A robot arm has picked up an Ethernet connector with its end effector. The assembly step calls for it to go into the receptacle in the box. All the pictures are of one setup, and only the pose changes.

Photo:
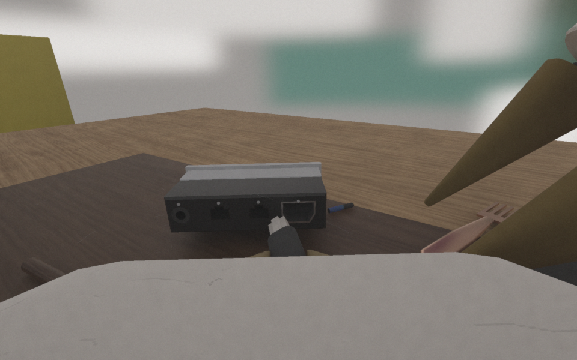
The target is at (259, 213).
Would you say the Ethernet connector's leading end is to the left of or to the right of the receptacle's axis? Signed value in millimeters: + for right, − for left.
13
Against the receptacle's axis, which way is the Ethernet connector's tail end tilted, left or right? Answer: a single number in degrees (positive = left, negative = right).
-9.6
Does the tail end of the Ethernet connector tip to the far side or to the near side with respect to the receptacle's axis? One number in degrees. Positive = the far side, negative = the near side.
-1.4
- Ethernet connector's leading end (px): (278, 223)
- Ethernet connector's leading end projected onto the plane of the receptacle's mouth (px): (278, 215)
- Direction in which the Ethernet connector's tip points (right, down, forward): [-0.18, -0.34, 0.92]

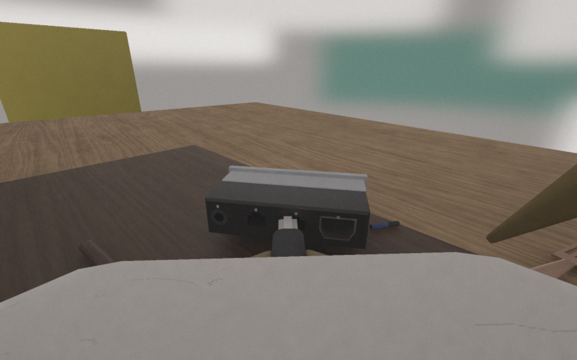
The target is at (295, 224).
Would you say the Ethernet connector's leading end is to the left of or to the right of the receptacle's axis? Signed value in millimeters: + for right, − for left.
-5
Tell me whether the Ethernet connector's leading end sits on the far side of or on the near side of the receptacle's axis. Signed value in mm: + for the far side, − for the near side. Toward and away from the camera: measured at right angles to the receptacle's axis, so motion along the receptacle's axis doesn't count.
-1
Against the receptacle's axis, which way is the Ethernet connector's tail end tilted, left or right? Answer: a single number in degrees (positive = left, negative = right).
-10.0
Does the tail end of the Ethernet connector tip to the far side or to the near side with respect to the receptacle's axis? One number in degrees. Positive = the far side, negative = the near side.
-3.6
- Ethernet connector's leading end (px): (287, 223)
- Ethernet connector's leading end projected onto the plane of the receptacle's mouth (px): (288, 220)
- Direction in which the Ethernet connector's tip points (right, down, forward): [-0.01, -0.34, 0.94]

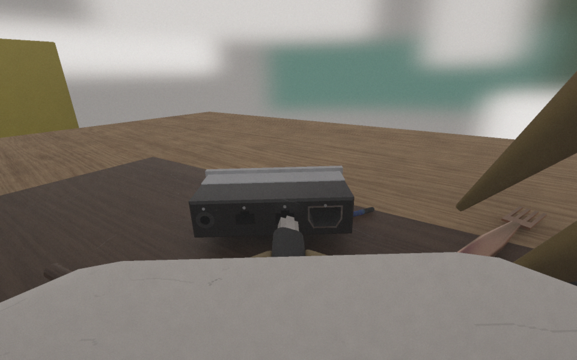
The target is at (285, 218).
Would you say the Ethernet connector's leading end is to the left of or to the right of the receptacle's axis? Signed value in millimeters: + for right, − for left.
2
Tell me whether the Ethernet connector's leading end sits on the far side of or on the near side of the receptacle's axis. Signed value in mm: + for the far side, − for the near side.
0
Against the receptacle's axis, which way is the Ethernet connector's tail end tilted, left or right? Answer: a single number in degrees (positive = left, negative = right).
0.0
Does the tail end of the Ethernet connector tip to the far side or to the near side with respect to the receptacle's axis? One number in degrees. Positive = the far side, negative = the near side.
0.6
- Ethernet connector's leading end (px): (287, 223)
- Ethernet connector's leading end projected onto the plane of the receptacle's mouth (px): (287, 218)
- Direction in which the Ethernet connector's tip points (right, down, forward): [-0.01, -0.34, 0.94]

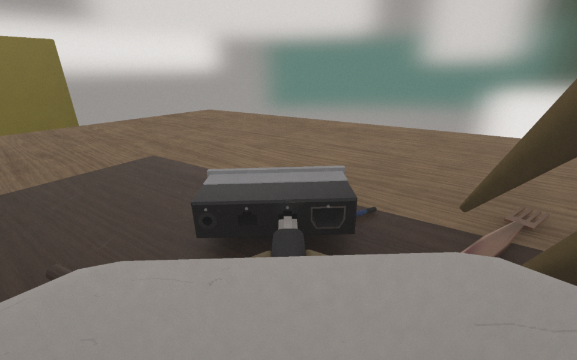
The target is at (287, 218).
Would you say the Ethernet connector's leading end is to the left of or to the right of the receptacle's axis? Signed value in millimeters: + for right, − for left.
0
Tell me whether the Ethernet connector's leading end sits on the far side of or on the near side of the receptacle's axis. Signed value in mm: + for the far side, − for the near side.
0
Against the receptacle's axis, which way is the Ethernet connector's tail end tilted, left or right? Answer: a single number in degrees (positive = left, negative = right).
0.0
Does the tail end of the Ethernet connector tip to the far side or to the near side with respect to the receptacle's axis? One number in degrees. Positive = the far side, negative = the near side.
0.0
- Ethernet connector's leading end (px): (287, 223)
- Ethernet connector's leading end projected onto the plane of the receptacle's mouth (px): (287, 218)
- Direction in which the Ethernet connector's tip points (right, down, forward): [-0.01, -0.34, 0.94]

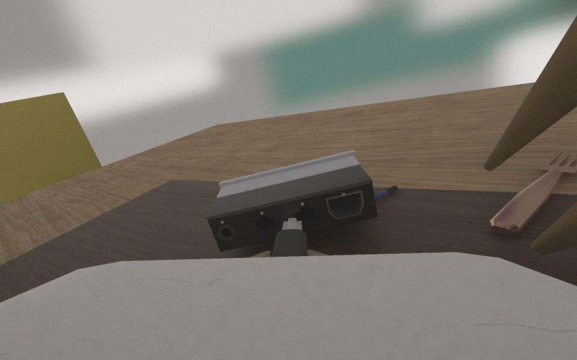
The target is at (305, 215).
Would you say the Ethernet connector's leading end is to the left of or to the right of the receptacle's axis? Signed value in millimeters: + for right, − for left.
-9
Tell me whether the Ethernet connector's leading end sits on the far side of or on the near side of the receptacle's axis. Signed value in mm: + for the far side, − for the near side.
5
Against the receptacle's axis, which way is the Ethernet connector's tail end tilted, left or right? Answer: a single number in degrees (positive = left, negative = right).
5.0
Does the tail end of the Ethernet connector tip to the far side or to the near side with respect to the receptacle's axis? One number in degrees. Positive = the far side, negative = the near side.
-3.5
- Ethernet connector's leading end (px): (293, 225)
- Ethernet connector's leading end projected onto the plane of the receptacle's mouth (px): (292, 223)
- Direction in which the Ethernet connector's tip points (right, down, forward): [0.08, -0.29, 0.95]

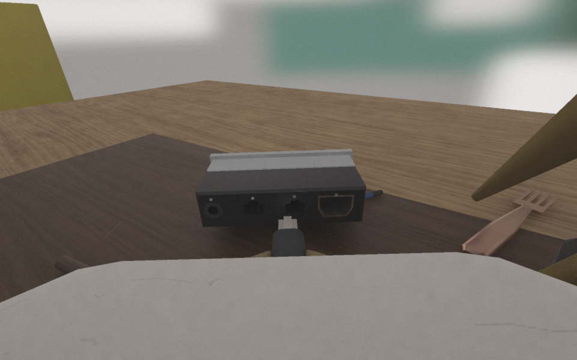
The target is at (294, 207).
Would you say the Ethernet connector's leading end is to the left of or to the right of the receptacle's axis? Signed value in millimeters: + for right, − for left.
-5
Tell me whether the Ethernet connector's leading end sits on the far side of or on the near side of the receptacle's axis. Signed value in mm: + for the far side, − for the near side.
7
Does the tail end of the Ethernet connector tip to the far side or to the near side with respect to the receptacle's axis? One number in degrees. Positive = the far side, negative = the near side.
-6.4
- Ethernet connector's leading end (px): (287, 223)
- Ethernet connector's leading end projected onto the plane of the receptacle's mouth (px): (287, 217)
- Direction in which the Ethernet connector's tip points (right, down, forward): [-0.01, -0.34, 0.94]

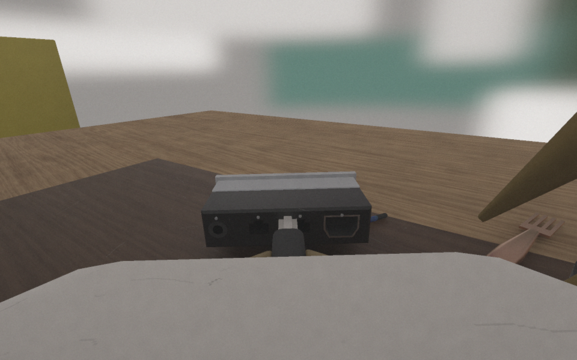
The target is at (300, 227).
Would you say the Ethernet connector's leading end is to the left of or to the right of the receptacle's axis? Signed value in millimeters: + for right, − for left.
-8
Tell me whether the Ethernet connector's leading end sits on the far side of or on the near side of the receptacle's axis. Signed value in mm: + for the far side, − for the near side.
-4
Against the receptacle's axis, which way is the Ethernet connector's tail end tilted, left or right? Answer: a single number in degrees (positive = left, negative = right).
0.0
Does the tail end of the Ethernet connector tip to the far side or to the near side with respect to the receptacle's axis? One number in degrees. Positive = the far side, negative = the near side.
0.3
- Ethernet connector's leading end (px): (287, 223)
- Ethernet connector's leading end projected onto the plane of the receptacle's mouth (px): (287, 223)
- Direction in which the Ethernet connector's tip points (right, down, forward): [-0.01, -0.35, 0.94]
